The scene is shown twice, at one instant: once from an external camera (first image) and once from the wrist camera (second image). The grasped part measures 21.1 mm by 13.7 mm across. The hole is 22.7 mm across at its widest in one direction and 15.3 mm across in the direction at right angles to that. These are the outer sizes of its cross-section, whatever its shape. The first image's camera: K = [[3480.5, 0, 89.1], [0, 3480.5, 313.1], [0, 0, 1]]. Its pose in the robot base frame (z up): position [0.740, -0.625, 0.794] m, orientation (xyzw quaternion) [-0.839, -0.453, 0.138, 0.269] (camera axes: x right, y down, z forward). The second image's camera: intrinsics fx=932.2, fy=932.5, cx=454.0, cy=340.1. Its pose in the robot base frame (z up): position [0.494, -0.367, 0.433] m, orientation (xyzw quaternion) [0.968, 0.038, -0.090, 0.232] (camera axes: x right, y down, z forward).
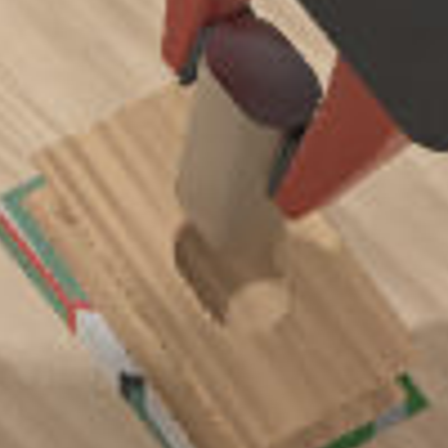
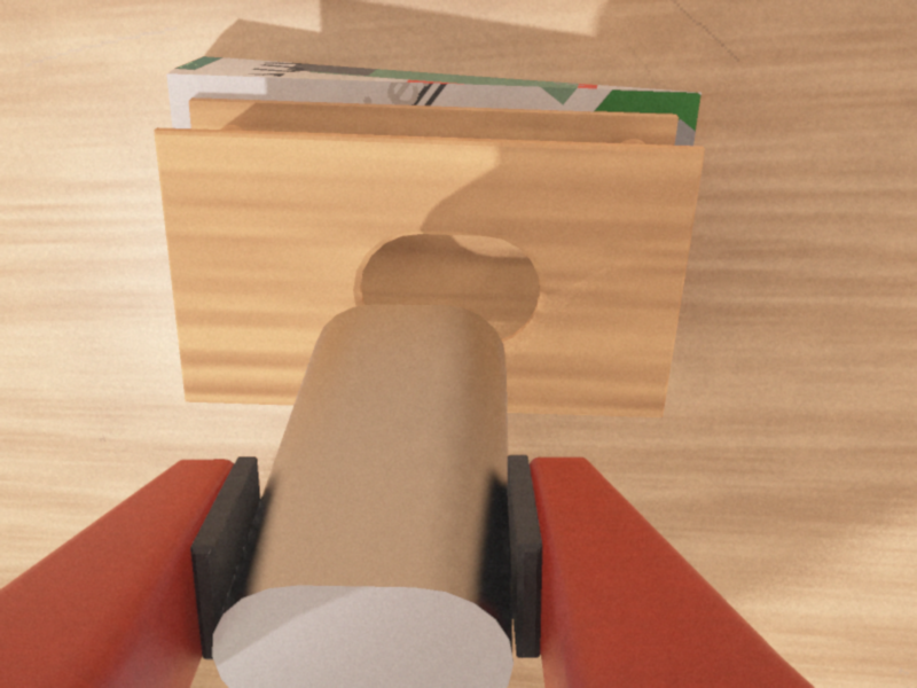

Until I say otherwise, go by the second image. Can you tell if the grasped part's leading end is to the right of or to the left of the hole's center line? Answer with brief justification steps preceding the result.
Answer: Tip at (409, 360), hole at (450, 294)
Gap along the axis ≈ 16.5 mm
Pushed straight in, it lands at (416, 298)
Its miss has a component of 33.1 px to the left
Scale that way ≈ 7.97 px/mm
Offset = 33.1 / 7.97 = 4.2 mm
Answer: left
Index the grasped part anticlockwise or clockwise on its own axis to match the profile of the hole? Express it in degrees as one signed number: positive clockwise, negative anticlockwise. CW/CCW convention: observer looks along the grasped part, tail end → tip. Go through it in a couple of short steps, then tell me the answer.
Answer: Across its tip, its midline runs from (315, 359) to (504, 361)
Matched to the hole, that would run from (315, 356) to (504, 364)
So it's rolled about 2° anticlockwise
Answer: 2
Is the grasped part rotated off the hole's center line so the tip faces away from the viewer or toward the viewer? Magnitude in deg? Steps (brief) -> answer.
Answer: If it were straight, the grasped part would be seen about 29° from end-on
It's seen about 30° from end-on
Its tail end leans 30 - 29 = 1° away from the viewer, so its tip points toward the viewer
Answer: toward, 1°
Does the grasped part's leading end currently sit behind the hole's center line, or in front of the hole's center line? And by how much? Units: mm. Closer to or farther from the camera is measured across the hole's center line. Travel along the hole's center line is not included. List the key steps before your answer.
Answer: The second image: tip at (409, 360), hole at (450, 294)
The first image: tip at (229, 206), hole at (232, 270)
Let g be the gap along the axis, d the offset away from the second image's camera, and s the offset to the right in the second image
s ≈ -4.1 mm
In the second image it looks 7.4 mm out along the axis: 0.41 g + 0.91 d + 0.04 s = 7.4
In the first image it looks 9.7 mm out along the axis: 0.48 g - 0.65 d - 0.59 s = 9.7
Solving: g = 16.4 mm, d = 0.9 mm
Answer: behind, 0.9 mm
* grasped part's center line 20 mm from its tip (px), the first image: (244, 145)
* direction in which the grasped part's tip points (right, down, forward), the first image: [-0.08, 0.45, 0.89]
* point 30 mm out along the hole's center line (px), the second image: (445, 422)
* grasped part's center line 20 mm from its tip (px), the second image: (392, 469)
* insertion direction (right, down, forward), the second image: [0.01, -0.46, 0.89]
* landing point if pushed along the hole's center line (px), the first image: (215, 252)
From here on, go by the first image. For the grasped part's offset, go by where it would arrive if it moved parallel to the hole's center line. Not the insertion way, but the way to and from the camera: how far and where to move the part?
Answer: 2.2 mm closer to the camera
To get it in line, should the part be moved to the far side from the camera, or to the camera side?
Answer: To the camera side, 2.2 mm.
